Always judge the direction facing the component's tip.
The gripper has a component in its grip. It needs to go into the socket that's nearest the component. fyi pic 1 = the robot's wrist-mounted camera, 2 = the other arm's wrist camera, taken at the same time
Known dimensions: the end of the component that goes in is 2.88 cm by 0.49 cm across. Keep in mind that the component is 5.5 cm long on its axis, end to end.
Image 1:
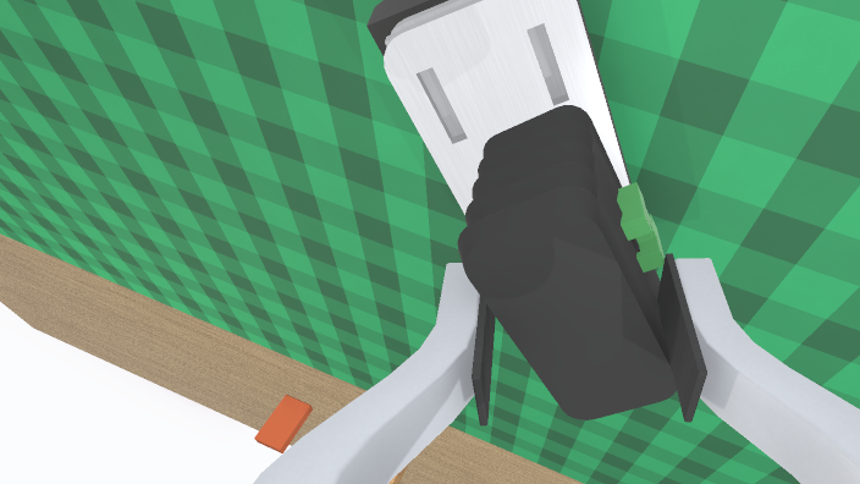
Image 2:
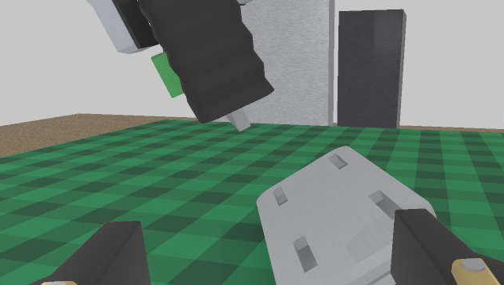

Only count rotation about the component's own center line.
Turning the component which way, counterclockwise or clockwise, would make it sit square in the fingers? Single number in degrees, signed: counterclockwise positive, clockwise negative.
25

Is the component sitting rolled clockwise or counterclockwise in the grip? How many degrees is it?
Clockwise, 25°
